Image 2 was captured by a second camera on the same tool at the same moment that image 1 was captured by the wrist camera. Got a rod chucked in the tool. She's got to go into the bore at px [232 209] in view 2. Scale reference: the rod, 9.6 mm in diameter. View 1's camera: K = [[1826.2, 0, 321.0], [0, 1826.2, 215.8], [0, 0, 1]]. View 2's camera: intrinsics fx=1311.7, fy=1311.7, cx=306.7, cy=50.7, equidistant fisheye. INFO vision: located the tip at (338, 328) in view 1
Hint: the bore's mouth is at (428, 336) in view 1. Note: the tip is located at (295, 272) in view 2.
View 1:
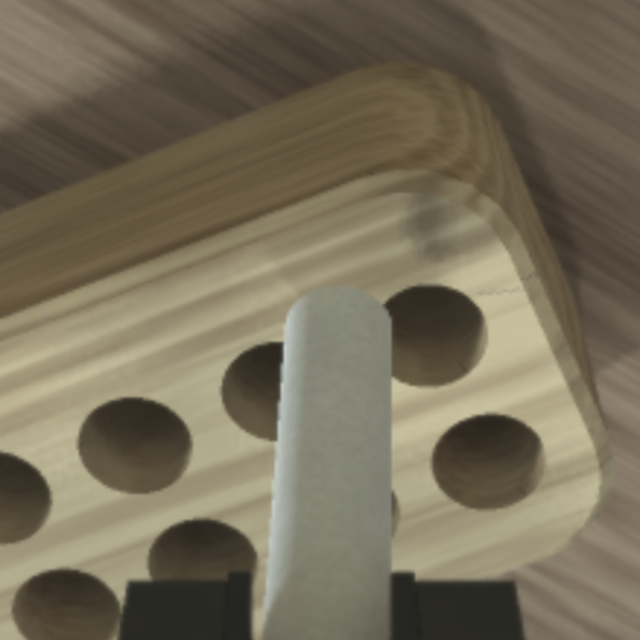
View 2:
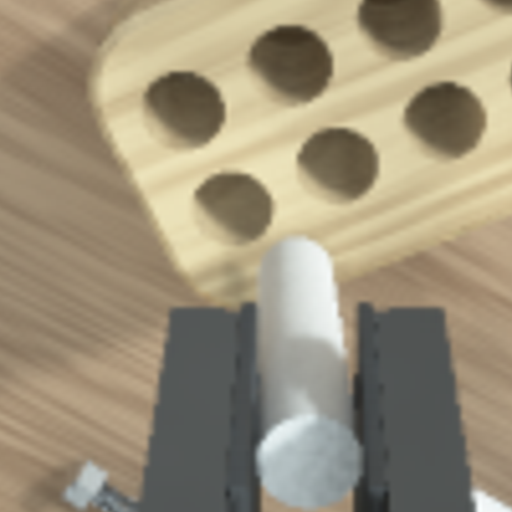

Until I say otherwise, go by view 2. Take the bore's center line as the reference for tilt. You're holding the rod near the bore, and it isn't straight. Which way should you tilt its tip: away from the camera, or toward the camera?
toward

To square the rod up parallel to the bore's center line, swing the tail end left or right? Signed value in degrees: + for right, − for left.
-1

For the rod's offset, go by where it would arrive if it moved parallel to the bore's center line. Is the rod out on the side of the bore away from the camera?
Yes
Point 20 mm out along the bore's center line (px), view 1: (438, 453)
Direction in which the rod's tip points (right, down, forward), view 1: [0.03, -0.59, 0.81]
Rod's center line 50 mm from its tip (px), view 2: (307, 429)
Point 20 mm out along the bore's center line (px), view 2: (225, 276)
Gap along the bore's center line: 8.1 mm
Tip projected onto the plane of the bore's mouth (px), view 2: (295, 245)
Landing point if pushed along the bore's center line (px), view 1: (338, 285)

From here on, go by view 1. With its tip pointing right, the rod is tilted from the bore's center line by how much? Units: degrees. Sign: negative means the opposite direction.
2

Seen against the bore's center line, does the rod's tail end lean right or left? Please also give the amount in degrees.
Left, 2°
